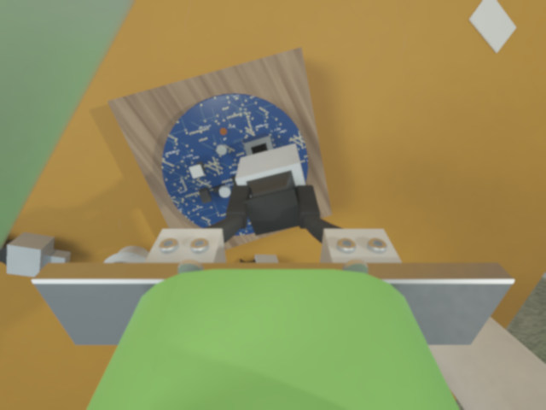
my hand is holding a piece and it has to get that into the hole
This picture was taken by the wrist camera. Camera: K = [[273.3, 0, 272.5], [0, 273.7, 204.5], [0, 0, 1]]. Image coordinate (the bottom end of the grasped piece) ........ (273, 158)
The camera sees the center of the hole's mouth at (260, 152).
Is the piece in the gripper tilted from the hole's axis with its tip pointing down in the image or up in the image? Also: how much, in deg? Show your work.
Tip at (273, 158)
50 mm back along its center line: (273, 209)
If it were straight, that would be at (300, 188)
The difference has a component of 20.8 px down in the image
At about 2.48 px/mm, that's 20.8 / 2.48 = 8.4 mm
Its tail end leans asin(8.4 / 50) = 10° that way, so its tip points up in the image
Answer: Up, 10°
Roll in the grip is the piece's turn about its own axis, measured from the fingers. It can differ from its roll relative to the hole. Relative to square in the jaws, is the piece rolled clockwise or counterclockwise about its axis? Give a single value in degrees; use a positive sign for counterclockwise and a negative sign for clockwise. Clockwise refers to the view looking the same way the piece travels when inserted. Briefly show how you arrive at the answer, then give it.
Across its tip, its midline runs from (265, 160) to (281, 155)
Square in the fingers, that would run from (264, 158) to (282, 158)
So it's rolled about 15° counterclockwise
Answer: 15
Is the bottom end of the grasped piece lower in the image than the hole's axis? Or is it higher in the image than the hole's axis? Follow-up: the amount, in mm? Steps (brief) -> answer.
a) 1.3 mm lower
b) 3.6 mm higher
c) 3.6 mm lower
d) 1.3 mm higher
Tip at (273, 158), hole at (260, 152)
Gap along the axis ≈ 31.3 mm
Pushed straight in, it lands at (263, 146)
Its miss has a component of 5.6 px up in the image
Scale that way ≈ 1.56 px/mm
Offset = 5.6 / 1.56 = 3.6 mm
Answer: b
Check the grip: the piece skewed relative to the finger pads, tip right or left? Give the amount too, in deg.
0°
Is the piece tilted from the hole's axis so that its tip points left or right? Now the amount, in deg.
Right, 11°
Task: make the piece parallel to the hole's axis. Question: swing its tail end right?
Yes
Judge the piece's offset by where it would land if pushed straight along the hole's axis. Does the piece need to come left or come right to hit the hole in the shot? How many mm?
Left, 2.3 mm
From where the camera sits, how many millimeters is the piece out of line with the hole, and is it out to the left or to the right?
2.3 mm, to the right
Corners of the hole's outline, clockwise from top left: (250, 147), (266, 142), (270, 157), (255, 162)
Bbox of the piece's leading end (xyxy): [262, 147, 284, 167]
